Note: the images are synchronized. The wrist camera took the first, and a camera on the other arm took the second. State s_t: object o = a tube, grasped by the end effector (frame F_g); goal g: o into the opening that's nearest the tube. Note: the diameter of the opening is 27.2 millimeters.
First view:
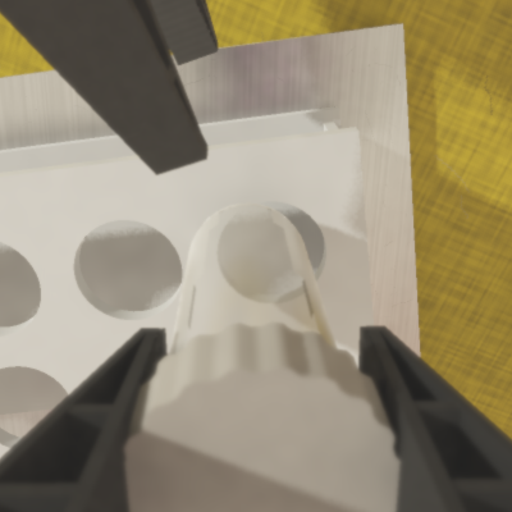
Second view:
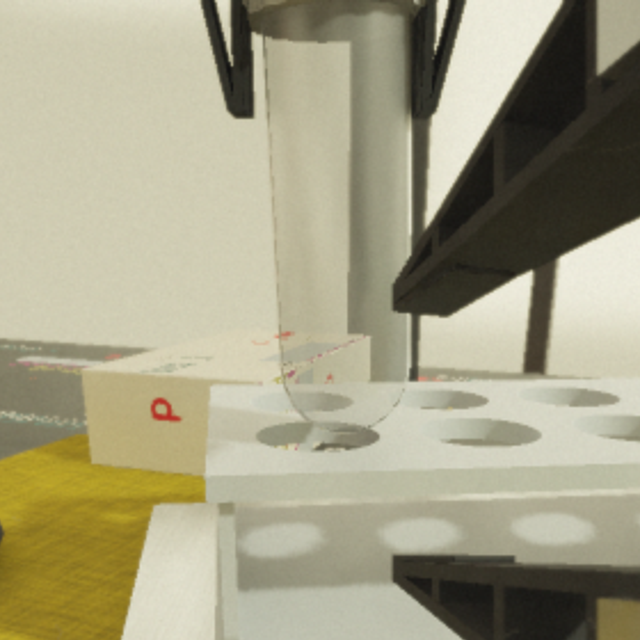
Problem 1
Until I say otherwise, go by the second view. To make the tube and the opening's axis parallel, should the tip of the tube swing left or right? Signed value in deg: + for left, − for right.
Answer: 2

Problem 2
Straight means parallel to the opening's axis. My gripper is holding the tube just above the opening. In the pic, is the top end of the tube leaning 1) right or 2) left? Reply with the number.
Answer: 2

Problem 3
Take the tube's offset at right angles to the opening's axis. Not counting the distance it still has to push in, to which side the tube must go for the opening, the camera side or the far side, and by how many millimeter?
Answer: To the far side, 3.8 mm.

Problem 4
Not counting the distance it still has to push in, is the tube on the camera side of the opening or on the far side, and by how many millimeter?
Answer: On the camera side, 3.8 mm.
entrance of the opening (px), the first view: (271, 254)
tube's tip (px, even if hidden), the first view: (246, 242)
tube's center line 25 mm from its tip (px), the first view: (249, 284)
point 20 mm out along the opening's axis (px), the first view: (273, 287)
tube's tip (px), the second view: (346, 430)
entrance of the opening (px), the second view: (317, 435)
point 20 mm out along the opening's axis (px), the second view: (318, 341)
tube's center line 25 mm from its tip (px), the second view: (343, 308)
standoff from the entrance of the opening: 2.0 mm
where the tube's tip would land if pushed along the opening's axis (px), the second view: (346, 440)
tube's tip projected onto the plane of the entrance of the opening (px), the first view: (246, 239)

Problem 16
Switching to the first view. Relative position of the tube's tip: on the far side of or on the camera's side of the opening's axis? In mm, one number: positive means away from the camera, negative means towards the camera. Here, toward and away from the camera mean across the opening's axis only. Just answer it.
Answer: -3.8

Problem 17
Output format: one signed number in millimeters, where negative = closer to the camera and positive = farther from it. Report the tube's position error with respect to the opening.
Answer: -3.8
